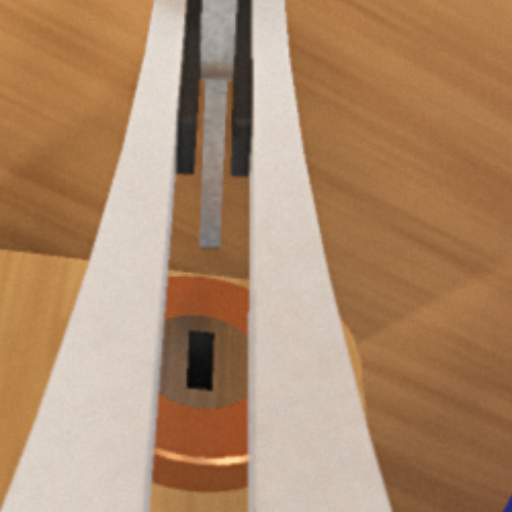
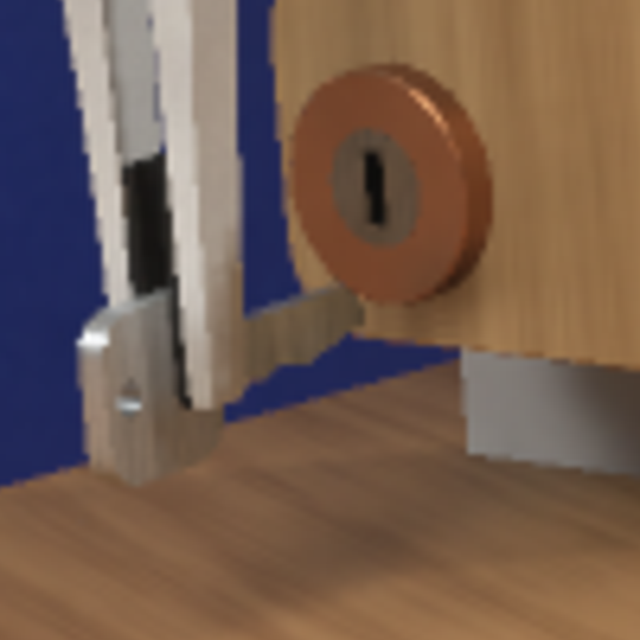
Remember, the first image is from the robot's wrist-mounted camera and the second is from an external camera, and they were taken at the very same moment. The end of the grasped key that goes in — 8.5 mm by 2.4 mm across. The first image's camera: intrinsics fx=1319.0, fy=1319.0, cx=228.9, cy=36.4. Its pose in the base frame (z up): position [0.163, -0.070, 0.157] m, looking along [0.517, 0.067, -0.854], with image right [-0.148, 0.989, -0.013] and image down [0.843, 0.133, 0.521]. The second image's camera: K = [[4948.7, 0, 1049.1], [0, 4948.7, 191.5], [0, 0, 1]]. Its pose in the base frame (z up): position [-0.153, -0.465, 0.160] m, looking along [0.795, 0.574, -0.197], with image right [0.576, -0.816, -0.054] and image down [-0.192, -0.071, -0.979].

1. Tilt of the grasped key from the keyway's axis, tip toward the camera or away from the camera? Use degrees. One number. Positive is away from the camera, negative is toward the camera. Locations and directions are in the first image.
+1.1
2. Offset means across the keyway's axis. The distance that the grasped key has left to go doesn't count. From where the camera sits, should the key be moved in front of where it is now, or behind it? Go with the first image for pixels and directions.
in front
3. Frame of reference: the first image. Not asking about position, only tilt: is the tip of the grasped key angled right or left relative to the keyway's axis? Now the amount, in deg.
6.2° right
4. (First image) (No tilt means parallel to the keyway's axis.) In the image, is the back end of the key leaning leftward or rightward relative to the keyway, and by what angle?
Leftward, 6.2°
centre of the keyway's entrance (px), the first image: [200, 360]
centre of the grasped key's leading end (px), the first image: [209, 242]
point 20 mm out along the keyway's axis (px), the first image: [226, 225]
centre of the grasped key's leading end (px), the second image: [355, 315]
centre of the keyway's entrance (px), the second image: [375, 188]
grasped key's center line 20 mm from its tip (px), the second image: [252, 351]
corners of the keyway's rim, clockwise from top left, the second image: [363, 150], [381, 151], [387, 226], [369, 224]
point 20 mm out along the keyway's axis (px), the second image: [258, 221]
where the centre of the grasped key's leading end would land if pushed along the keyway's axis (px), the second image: [385, 306]
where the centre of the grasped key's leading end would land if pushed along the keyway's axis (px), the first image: [203, 274]
